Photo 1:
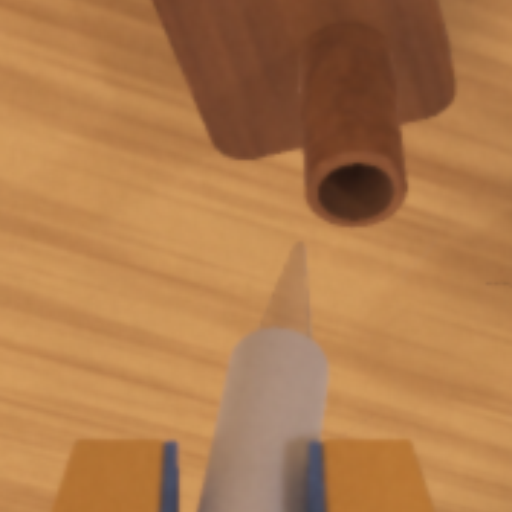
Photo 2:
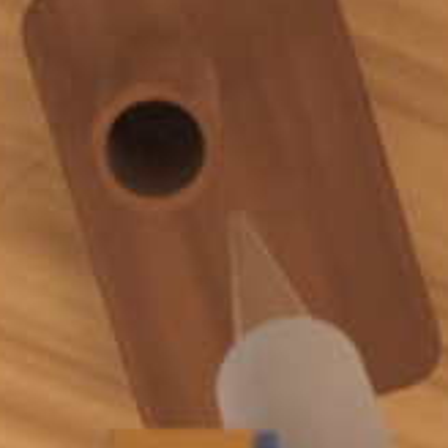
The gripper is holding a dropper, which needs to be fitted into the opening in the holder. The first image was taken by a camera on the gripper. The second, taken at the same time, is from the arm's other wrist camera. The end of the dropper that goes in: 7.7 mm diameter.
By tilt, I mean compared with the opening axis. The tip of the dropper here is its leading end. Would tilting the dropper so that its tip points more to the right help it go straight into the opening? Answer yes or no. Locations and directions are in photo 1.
no
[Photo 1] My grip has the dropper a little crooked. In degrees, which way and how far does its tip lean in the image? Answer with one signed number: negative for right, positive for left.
-6.2°
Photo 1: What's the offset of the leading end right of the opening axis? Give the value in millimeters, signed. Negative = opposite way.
-7.5
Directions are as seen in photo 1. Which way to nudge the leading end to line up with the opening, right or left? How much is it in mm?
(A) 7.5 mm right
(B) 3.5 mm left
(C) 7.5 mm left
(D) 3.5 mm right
A
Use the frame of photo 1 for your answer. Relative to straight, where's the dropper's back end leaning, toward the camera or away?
It's leaning toward the camera.
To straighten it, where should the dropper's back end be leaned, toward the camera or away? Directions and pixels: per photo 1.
It should be leaned away from the camera.
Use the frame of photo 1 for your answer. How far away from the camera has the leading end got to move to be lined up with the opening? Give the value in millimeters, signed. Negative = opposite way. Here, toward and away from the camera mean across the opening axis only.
3.6
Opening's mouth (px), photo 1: (356, 192)
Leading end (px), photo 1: (299, 246)
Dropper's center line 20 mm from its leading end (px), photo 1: (283, 342)
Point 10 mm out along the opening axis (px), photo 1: (360, 246)
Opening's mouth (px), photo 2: (154, 148)
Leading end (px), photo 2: (237, 218)
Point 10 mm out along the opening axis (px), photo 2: (152, 177)
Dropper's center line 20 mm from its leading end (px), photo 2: (278, 345)
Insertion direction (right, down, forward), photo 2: [0.00, -0.06, 1.00]
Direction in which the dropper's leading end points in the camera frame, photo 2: [-0.12, -0.26, 0.96]
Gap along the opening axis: 12.9 mm
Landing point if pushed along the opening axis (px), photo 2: (233, 178)
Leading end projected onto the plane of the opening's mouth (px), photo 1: (296, 175)
